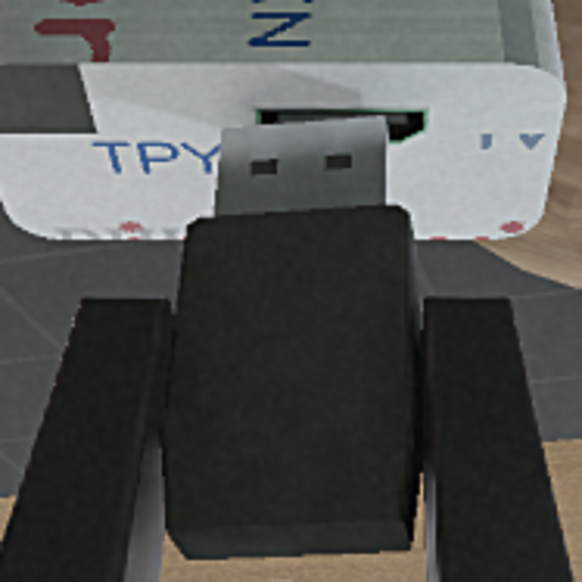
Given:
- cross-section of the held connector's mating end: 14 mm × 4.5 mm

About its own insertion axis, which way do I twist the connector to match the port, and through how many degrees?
Clockwise, through 7 degrees.
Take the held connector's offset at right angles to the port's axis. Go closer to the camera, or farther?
Farther.
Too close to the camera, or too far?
Too close.
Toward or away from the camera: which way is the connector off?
Toward the camera
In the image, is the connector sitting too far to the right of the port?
No
